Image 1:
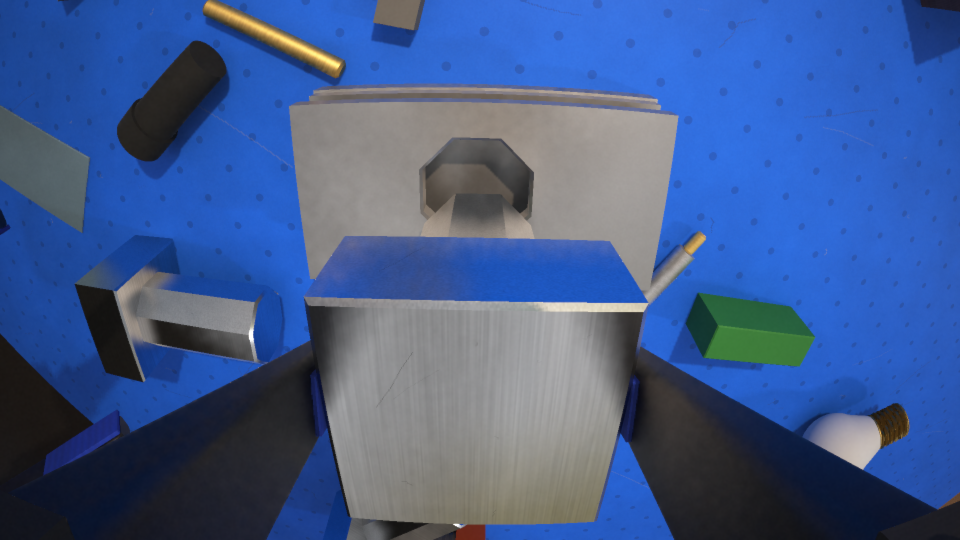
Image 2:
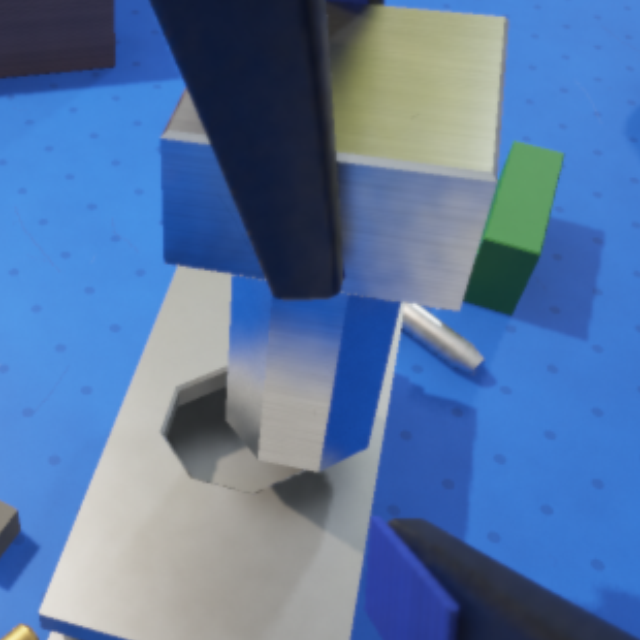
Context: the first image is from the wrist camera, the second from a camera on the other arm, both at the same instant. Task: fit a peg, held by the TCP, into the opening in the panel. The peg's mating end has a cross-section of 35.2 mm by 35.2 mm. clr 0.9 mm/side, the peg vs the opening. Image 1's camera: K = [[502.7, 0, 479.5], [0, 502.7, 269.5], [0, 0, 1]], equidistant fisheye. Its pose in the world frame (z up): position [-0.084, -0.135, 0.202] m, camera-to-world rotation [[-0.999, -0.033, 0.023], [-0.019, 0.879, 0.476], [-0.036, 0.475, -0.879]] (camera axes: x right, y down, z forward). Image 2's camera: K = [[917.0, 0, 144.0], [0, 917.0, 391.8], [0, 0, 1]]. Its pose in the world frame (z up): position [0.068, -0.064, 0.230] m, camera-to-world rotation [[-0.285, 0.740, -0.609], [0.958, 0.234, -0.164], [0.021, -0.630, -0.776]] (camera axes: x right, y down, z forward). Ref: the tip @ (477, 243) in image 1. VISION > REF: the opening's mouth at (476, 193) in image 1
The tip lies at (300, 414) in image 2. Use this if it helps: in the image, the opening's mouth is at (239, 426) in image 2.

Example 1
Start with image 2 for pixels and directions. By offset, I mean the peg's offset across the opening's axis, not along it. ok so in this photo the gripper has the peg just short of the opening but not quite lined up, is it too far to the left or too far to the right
too far to the right
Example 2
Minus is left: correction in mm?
-14.5 mm
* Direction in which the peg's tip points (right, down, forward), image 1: [0.00, -0.41, 0.91]
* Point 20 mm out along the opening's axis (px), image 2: (247, 377)
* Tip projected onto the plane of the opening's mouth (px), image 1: (478, 231)
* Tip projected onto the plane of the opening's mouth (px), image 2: (295, 437)
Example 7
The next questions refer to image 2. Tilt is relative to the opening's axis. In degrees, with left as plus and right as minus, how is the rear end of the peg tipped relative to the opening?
+4°
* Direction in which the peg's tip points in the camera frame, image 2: [0.04, 0.67, 0.74]
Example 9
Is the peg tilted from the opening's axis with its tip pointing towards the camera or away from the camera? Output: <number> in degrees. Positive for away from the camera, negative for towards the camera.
-2
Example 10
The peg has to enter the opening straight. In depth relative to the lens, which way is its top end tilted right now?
Away from the lens
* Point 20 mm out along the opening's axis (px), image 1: (473, 214)
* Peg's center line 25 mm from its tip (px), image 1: (476, 274)
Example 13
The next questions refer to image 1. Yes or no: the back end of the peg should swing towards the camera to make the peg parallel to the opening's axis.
No
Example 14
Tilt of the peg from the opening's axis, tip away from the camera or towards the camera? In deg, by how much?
4 degrees away
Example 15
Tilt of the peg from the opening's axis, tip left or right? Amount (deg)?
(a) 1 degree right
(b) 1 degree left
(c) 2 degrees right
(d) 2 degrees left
d
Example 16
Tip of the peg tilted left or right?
Left
